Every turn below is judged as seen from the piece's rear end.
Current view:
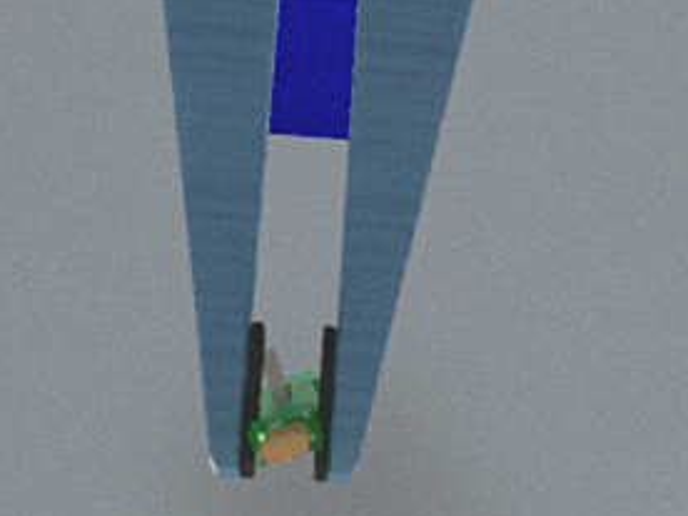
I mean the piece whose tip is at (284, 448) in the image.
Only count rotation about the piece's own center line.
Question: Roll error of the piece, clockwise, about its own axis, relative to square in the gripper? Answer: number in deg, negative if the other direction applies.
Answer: 20

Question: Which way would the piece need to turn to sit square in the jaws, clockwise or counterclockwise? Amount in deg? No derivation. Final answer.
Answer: Counterclockwise, 20°
